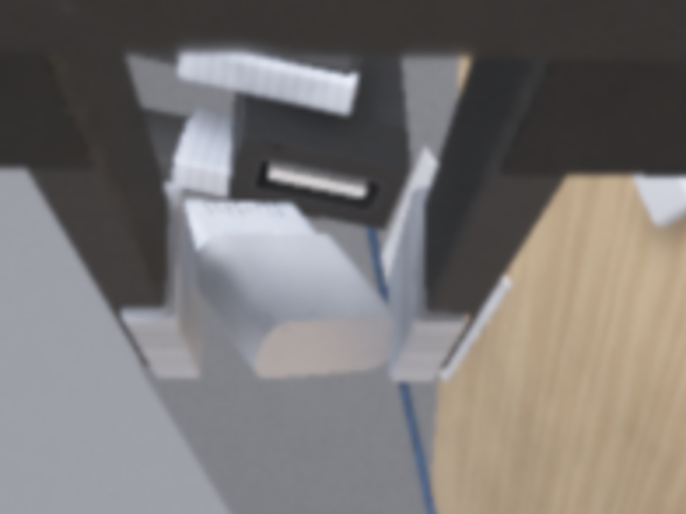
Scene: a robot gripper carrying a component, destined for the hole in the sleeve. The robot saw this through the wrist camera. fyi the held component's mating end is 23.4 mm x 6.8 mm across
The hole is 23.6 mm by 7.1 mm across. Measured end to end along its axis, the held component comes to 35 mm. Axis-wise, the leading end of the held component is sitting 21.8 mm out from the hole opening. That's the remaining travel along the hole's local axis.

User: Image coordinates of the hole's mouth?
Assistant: (317, 185)
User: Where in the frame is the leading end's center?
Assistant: (232, 219)
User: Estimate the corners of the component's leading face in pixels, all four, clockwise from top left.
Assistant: (177, 200), (294, 204), (282, 236), (166, 235)
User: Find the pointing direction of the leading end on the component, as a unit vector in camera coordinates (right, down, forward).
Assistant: [-0.47, -0.69, 0.55]
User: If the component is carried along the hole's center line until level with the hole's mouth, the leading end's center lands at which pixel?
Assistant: (237, 138)
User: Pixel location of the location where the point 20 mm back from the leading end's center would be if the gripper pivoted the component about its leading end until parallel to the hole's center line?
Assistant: (226, 304)
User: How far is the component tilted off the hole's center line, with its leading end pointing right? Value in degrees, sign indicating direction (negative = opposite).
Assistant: -28
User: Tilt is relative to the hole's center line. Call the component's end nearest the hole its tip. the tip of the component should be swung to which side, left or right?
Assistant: right
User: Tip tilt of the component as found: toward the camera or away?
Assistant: As found, the tip is tilted 5° away from the camera.
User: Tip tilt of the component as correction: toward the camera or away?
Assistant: As correction, the tip should be tilted 5° toward the camera.
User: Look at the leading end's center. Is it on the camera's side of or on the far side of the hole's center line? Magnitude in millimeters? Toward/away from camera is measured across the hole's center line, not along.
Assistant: 10.4 mm to the camera's side
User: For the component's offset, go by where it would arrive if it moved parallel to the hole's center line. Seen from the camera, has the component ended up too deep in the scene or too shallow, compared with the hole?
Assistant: Too shallow
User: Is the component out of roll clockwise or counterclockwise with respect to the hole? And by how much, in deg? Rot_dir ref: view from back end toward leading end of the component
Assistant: 8 degrees clockwise
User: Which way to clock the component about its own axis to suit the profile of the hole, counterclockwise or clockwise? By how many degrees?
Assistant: 8 degrees counterclockwise
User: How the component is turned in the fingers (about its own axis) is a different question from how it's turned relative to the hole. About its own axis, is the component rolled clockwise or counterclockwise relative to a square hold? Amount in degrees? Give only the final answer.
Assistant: 21 degrees clockwise
